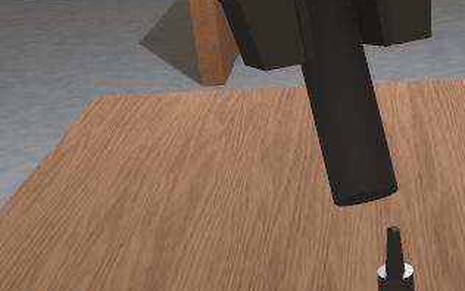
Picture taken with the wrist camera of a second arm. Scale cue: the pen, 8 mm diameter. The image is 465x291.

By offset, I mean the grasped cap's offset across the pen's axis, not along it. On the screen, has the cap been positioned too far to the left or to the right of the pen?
It has been positioned too far to the left.
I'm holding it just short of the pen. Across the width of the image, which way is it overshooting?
To the left.
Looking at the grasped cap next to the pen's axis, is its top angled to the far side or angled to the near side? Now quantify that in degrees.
far side, 34°
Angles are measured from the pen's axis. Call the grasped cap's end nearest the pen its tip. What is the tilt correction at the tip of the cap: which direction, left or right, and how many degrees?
Left, 10°
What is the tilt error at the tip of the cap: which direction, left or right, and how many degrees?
Right, 10°
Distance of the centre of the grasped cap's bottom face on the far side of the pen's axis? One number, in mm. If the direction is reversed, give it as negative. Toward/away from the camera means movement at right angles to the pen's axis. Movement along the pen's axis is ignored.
3.6
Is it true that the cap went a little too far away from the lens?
Yes
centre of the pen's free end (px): (393, 229)
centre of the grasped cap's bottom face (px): (366, 197)
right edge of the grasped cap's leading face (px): (398, 190)
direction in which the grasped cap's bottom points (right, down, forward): [0.24, 0.97, -0.08]
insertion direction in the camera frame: [0.03, 0.88, 0.47]
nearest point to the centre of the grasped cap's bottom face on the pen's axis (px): (391, 203)
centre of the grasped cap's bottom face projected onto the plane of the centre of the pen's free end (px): (368, 222)
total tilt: 35°
